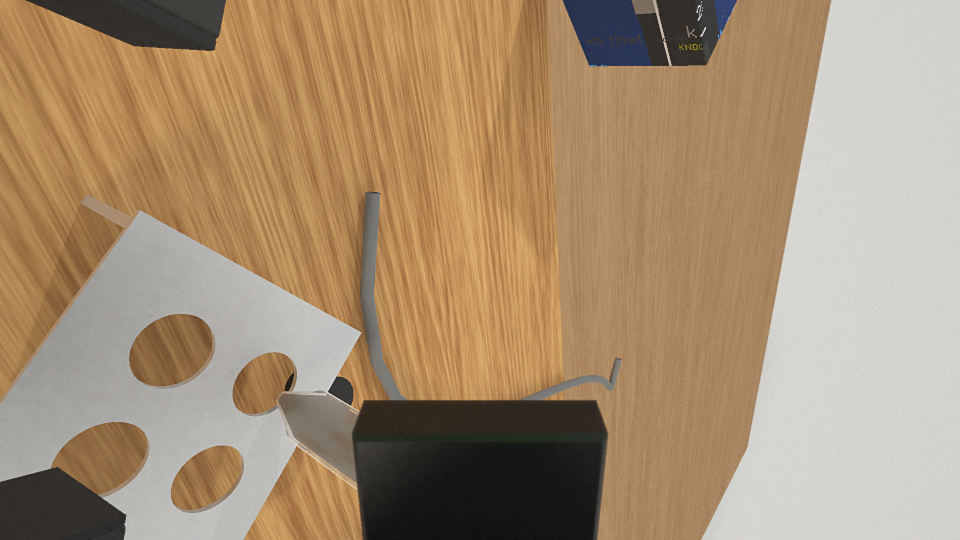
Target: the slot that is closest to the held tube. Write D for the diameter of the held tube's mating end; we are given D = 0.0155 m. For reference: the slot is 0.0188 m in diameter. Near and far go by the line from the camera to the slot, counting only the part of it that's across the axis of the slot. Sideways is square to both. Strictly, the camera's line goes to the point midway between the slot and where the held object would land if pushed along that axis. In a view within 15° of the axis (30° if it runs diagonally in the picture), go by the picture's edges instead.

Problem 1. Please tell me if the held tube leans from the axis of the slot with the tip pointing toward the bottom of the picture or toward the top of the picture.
down

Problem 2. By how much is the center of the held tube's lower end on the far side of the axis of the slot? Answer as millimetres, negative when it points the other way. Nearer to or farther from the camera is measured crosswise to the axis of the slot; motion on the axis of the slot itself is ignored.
6.6

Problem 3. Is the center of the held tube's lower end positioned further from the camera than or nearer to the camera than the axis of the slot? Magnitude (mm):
further, 6.6 mm

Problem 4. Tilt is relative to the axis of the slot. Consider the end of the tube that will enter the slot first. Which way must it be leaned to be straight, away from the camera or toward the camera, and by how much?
Away from the camera, 2.8°

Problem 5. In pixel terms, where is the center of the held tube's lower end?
(282, 398)

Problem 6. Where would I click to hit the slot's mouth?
(266, 384)

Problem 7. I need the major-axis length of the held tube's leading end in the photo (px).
15 px

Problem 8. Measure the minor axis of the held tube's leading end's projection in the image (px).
10 px

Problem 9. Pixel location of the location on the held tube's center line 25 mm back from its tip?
(337, 434)

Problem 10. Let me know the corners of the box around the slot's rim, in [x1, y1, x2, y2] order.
[232, 352, 297, 416]

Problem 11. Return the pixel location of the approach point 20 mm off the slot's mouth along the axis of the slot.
(305, 413)

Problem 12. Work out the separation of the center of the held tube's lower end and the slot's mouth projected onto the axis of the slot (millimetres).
1.2 mm

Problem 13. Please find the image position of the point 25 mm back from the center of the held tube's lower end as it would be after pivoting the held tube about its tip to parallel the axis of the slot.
(332, 436)

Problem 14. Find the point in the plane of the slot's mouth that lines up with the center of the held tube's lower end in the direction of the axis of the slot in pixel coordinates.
(280, 396)
